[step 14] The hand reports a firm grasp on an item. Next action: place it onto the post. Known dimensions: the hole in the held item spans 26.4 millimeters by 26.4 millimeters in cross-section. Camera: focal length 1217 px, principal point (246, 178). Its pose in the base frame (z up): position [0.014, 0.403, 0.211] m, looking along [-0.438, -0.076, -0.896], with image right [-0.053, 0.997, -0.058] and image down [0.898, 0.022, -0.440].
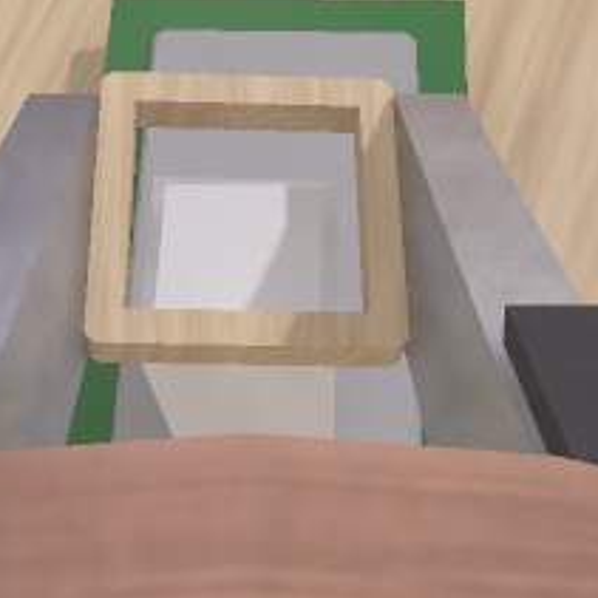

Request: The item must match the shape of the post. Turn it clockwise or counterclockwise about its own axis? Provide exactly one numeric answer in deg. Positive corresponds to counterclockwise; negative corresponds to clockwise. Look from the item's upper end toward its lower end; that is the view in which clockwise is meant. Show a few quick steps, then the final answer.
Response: Across its lower end, its midline runs from (96, 223) to (392, 229)
Matched to the post, that would run from (97, 216) to (392, 236)
So it's rolled about 3° counterclockwise
So: -3

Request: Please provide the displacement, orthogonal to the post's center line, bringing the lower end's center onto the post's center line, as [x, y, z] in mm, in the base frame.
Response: [-0.1, -1.3, 0.0]

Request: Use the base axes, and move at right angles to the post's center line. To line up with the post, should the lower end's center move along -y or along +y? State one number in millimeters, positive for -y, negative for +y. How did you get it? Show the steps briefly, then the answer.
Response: Move right ≈ -1.2 mm, along [-0.20, 0.98, 0.00]
Move farther from the camera ≈ 0.4 mm, along [-0.98, -0.20, 0.00]
y: -1.2 × 0.98 + 0.4 × -0.2 = -1.3 mm
So: +1.3

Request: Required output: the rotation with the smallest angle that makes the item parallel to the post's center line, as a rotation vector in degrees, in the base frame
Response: [6, 4, 0]

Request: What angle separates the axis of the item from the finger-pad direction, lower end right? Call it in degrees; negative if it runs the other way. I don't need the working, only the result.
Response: -3

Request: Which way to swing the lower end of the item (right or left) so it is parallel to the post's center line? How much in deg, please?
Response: right, 7°

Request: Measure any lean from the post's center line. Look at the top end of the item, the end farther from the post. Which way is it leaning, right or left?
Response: Right

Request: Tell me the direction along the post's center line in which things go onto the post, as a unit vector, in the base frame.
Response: [0.00, 0.00, -1.00]

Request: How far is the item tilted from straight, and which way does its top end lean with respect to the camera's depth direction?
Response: 3 degrees, top end away from the camera

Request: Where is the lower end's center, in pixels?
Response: (245, 226)

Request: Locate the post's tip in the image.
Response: (240, 258)

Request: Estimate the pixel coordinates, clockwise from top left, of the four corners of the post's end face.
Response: (165, 183), (323, 187), (319, 339), (152, 333)

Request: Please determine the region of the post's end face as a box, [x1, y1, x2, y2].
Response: [152, 183, 323, 339]

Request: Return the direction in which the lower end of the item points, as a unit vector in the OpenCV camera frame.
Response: [-0.05, 0.50, 0.86]

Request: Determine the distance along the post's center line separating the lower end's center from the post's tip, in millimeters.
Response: 10.3 mm

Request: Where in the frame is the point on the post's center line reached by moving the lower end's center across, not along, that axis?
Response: (234, 225)

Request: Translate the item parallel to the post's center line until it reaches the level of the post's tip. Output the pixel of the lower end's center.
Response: (250, 260)

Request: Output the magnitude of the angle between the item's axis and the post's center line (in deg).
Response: 7°
